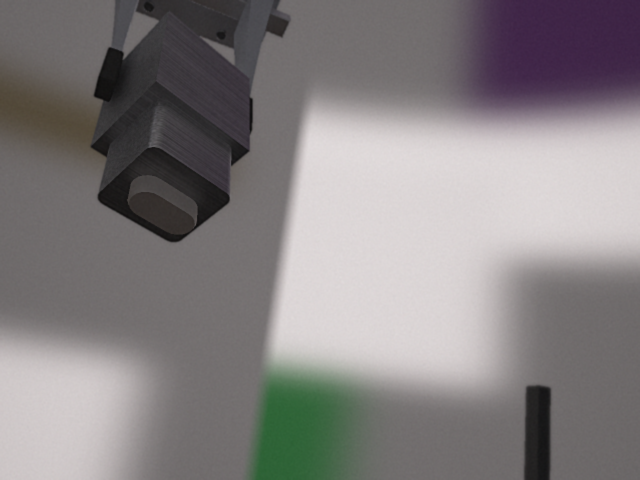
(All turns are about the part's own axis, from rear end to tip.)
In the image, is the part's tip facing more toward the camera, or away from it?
Toward
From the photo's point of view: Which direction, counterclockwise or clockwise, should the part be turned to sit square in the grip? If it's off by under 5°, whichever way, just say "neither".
Counterclockwise
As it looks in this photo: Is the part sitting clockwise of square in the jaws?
Yes
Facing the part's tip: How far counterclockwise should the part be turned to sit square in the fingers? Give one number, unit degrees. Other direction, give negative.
22.3
